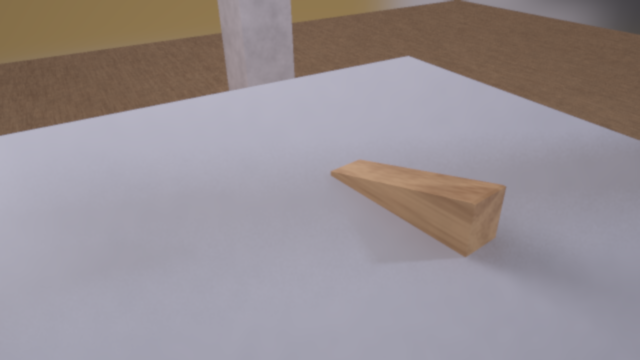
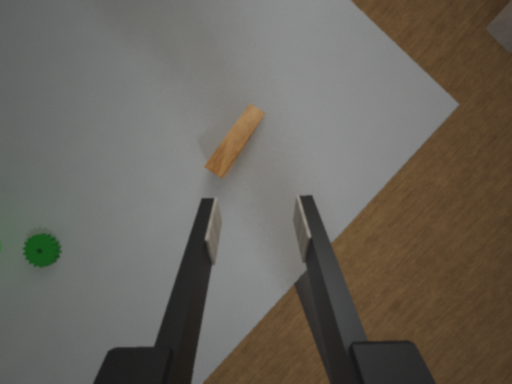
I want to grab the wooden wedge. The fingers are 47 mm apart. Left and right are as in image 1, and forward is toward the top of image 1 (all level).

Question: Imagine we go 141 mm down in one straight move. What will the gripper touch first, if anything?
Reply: The table
